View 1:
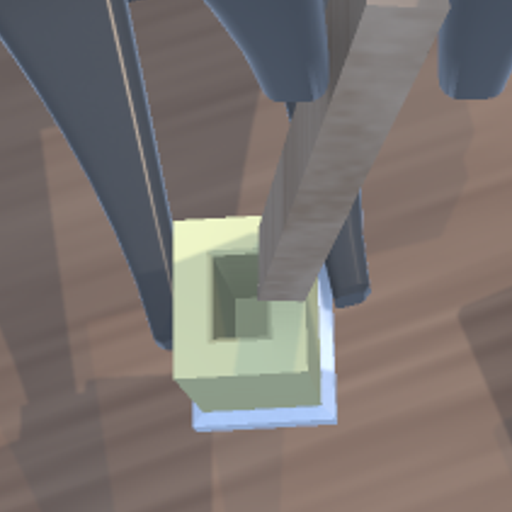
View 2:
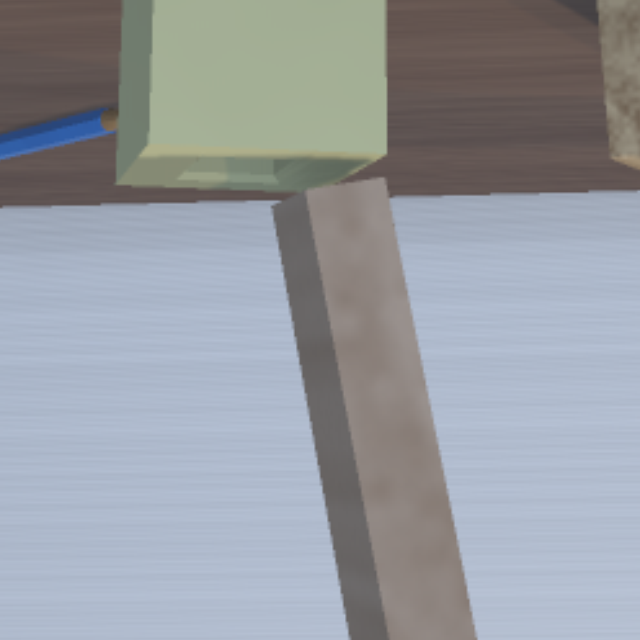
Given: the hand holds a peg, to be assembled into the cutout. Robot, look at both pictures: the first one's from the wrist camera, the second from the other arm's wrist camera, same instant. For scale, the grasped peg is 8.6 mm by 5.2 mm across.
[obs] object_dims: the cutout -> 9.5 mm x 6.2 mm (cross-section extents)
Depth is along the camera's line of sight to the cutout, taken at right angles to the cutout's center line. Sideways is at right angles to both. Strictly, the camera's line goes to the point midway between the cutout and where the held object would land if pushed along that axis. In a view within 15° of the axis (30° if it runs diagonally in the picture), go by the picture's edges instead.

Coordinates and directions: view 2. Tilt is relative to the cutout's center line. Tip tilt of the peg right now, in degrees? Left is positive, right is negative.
+11°
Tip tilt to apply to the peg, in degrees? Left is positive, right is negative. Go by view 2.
-11°
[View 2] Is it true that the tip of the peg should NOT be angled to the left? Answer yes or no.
yes
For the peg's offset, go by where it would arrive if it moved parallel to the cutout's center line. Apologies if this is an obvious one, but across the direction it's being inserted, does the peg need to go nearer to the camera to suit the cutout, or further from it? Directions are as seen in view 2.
further
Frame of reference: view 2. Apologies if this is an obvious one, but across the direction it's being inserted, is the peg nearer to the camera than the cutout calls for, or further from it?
nearer
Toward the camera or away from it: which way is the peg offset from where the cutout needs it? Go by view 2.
Toward
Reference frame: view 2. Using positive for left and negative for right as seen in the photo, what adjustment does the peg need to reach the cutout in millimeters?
+5.5 mm
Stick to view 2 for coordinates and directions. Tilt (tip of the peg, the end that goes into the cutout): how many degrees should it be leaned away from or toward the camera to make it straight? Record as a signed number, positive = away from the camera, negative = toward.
3°
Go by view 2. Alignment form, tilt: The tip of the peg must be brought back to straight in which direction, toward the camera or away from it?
The tip must be brought back 3° away from the camera.
